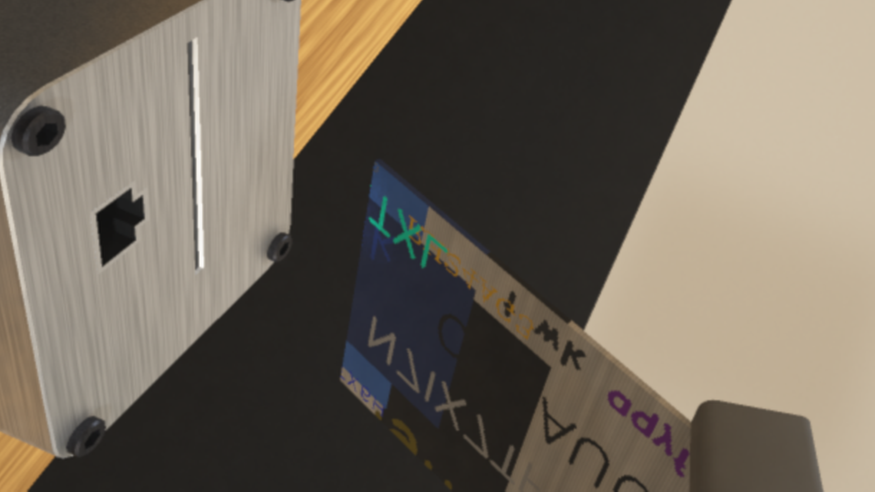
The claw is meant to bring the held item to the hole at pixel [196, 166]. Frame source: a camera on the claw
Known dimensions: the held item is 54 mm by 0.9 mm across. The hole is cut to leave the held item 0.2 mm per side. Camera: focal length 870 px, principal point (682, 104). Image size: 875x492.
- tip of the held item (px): (357, 279)

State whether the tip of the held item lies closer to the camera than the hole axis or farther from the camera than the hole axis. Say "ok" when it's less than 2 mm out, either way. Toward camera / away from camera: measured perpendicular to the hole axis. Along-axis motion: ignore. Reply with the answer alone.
closer

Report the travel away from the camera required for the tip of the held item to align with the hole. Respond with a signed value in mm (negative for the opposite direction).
+11
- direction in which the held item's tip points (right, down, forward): [-0.78, -0.54, 0.33]

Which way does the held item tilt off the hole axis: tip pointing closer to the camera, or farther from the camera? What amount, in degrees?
farther, 12°
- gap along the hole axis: 40 mm

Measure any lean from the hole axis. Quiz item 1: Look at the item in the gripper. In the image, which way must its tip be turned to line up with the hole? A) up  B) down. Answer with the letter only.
B

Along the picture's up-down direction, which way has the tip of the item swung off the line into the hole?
Upward
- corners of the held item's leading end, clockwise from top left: (372, 166), (377, 164), (344, 372), (340, 375)
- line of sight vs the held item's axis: 62°
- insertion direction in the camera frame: [-0.93, -0.37, 0.06]
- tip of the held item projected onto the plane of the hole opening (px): (143, 190)
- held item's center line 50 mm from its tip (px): (579, 484)
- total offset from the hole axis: 13 mm
